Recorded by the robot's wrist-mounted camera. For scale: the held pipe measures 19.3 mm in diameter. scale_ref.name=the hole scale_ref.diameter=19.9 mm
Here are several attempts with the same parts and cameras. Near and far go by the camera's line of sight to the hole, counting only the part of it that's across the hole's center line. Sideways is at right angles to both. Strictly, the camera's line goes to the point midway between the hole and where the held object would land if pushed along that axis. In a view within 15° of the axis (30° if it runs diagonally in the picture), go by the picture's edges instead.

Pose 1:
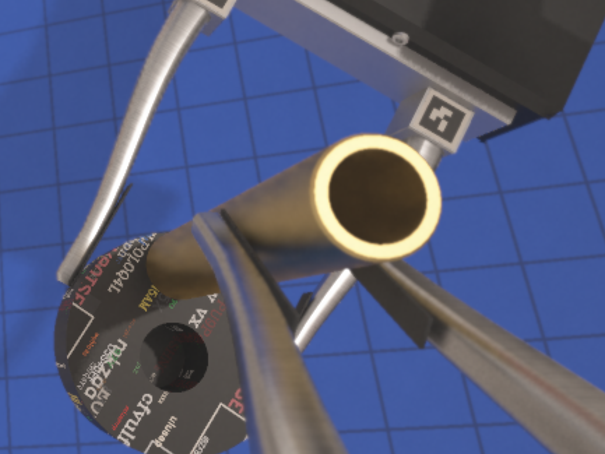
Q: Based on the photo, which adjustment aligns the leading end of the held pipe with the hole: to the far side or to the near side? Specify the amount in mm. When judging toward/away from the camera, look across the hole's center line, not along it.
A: 3.0 mm to the near side
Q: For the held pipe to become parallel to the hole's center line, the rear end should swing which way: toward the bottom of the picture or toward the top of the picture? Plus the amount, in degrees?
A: 0 degrees
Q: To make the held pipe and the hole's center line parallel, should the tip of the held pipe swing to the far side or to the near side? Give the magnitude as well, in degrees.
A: 2 degrees to the near side
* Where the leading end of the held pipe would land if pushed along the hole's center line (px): (171, 268)

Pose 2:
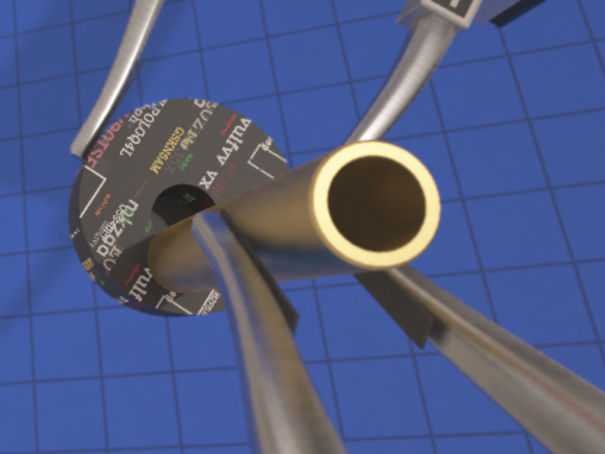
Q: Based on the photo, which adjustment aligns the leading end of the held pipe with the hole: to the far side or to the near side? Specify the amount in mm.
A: 8.8 mm to the far side
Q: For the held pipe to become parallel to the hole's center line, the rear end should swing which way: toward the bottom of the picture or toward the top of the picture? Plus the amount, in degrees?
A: 1 degree up
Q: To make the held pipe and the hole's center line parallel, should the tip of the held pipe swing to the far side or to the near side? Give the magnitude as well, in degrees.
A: 1 degree to the near side
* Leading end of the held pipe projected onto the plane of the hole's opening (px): (174, 261)

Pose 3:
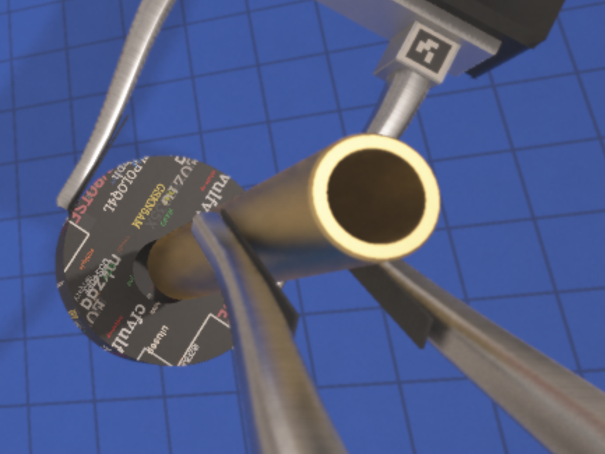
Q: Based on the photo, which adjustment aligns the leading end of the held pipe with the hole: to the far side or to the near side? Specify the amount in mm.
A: 0.0 mm
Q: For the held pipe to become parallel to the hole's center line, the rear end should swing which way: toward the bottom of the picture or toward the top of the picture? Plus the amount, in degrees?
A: 0 degrees
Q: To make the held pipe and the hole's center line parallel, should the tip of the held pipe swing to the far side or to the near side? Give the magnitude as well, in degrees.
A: 0 degrees
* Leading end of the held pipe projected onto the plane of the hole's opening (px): (165, 271)

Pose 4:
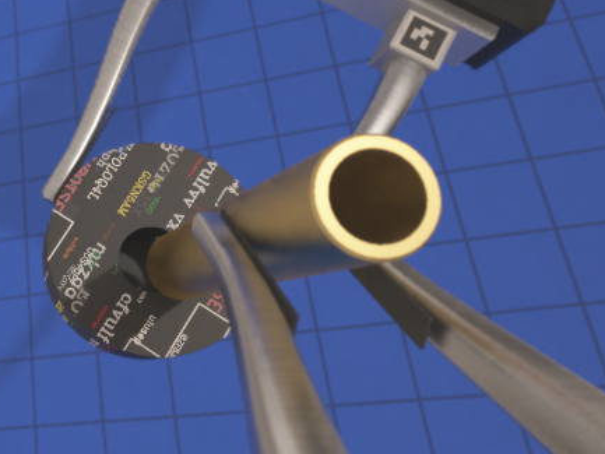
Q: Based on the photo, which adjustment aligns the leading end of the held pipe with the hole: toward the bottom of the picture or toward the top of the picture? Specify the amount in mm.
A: 3.4 mm up
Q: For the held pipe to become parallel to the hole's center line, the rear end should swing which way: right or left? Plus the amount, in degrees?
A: 2 degrees left
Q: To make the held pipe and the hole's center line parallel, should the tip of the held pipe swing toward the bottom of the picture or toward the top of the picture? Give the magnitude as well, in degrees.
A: 3 degrees down
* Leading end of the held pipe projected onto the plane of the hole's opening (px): (172, 270)

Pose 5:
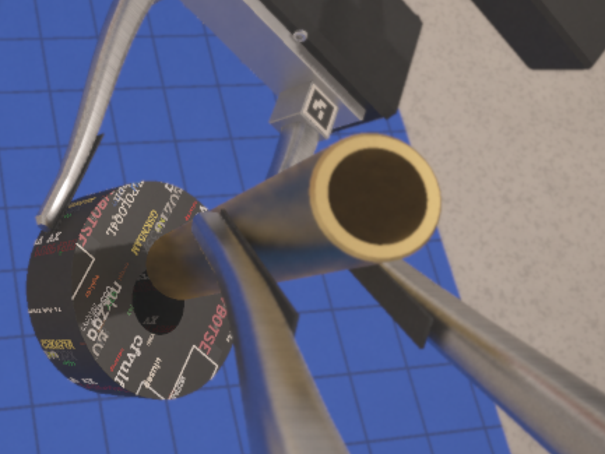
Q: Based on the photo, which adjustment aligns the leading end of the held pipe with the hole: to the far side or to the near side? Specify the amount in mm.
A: 1.5 mm to the far side
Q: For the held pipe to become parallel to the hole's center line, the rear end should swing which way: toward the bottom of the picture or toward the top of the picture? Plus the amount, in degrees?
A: 3 degrees down
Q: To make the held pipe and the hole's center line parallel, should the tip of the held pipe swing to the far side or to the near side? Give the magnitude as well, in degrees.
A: 27 degrees to the near side
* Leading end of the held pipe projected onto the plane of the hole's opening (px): (151, 268)
